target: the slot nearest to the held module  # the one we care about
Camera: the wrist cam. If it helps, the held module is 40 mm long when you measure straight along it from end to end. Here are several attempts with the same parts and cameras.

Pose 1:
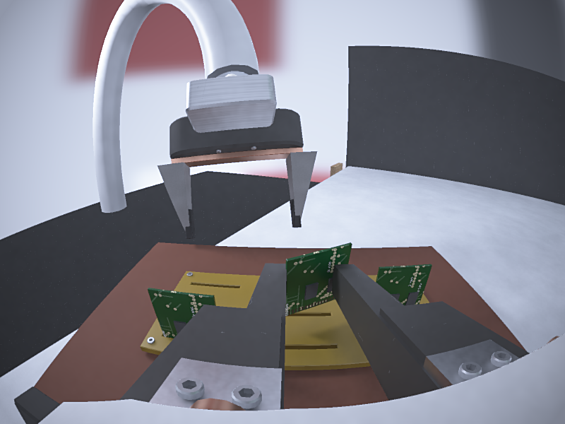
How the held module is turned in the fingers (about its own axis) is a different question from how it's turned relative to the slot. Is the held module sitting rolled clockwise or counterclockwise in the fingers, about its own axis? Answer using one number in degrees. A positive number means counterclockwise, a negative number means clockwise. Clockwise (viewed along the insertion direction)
24

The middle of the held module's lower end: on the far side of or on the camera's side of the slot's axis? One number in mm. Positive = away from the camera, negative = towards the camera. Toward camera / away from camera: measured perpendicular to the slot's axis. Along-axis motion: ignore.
-4

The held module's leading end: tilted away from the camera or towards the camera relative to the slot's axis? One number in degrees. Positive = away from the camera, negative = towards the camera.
8

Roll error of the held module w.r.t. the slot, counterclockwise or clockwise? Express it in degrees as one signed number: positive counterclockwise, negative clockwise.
24

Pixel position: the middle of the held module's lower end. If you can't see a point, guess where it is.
(313, 306)

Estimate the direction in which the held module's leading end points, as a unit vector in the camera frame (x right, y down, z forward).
[-0.01, 0.89, 0.46]

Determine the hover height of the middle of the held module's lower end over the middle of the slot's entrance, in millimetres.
11 mm

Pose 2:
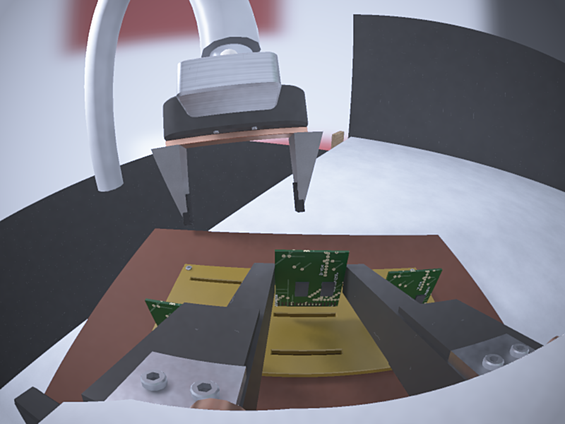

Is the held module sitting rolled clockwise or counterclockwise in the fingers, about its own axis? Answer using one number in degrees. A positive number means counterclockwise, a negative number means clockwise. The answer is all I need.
0

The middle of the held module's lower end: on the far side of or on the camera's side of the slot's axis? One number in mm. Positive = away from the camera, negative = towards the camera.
0

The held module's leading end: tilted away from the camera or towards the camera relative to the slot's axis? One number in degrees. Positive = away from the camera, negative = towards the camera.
0

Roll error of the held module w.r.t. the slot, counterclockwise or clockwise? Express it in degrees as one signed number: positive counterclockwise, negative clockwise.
0

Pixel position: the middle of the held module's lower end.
(306, 305)

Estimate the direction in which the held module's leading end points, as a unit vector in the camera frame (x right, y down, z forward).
[-0.01, 0.89, 0.46]

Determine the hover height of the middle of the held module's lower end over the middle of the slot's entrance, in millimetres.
8 mm

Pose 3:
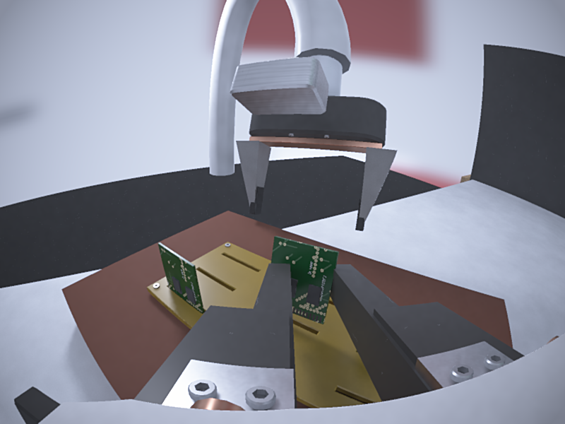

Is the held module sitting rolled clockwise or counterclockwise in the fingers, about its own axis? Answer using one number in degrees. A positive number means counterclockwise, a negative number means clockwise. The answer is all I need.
-30

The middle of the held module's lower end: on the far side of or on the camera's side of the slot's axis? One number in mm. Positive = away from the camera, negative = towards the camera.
-2

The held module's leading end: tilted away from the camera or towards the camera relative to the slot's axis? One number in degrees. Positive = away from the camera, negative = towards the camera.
-18

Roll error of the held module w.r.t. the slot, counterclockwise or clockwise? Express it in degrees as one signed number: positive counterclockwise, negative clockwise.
1

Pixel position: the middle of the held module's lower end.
(293, 313)

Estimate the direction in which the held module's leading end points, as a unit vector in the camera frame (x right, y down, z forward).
[-0.13, 0.99, 0.11]

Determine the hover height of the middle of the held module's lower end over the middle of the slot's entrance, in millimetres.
8 mm

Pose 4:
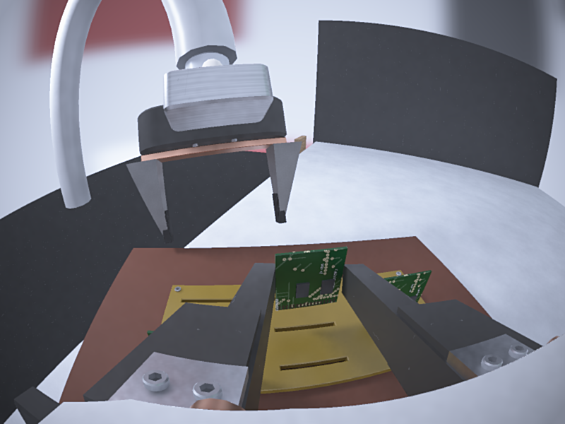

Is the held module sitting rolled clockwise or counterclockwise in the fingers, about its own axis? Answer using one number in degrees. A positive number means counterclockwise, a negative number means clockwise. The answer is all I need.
11

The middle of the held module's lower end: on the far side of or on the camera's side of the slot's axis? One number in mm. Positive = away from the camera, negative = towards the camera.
4

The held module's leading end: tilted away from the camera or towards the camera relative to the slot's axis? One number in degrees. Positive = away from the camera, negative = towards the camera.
2

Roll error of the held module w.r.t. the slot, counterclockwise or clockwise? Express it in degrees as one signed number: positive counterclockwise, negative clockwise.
2

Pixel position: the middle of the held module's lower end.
(306, 305)

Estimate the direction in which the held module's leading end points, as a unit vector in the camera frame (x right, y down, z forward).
[-0.01, 0.89, 0.46]

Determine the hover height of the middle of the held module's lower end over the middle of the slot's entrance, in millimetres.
16 mm

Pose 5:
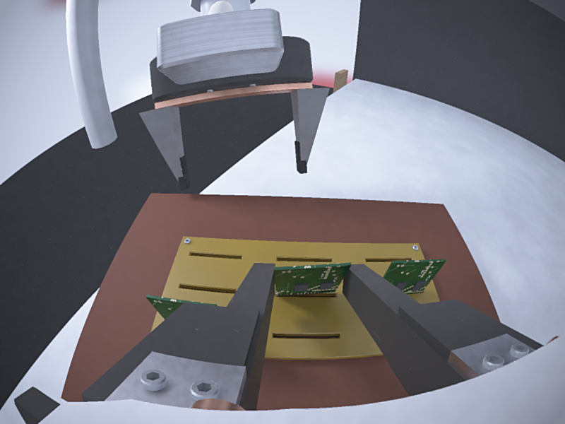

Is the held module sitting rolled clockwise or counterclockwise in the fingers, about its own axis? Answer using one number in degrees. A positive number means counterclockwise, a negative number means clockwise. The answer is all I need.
5

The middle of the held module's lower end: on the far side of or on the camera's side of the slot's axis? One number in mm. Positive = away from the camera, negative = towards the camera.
0

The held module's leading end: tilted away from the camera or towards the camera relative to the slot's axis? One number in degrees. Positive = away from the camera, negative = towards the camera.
11

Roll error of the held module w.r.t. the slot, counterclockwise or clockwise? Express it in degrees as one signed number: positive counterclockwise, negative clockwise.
5

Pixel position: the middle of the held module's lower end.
(305, 293)

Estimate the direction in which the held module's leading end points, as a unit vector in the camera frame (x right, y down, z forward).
[-0.01, 0.60, 0.80]

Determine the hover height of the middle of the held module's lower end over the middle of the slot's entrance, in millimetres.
1 mm
